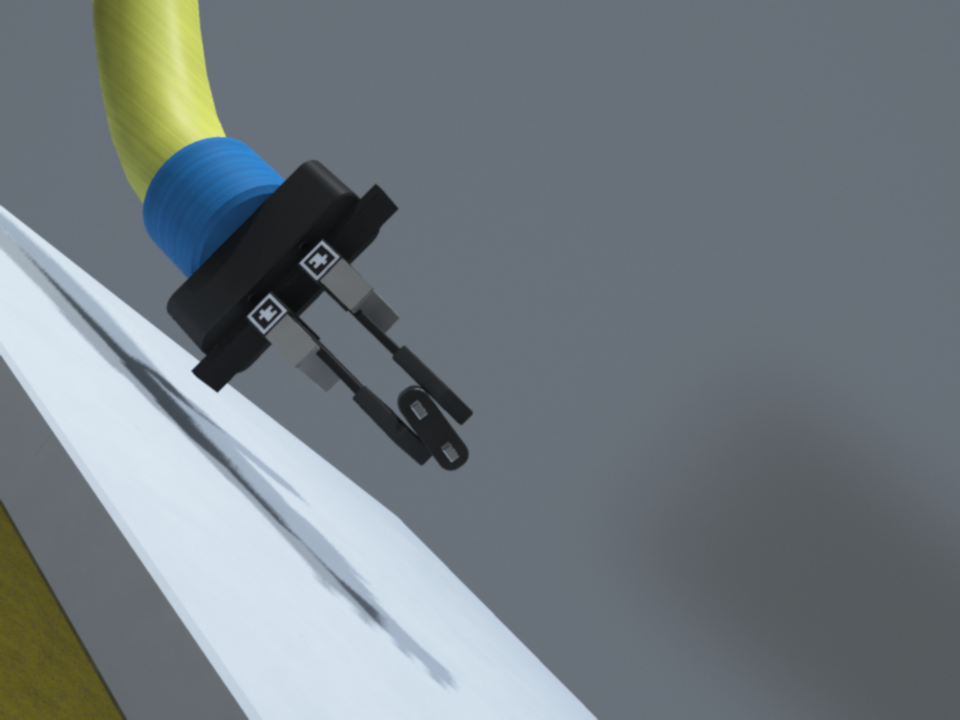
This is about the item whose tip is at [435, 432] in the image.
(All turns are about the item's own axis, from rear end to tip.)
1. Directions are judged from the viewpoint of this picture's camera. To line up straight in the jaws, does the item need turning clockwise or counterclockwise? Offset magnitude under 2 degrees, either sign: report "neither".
Counterclockwise
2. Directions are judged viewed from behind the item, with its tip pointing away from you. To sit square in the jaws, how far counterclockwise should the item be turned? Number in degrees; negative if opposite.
-9
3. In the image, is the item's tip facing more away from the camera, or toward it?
Toward
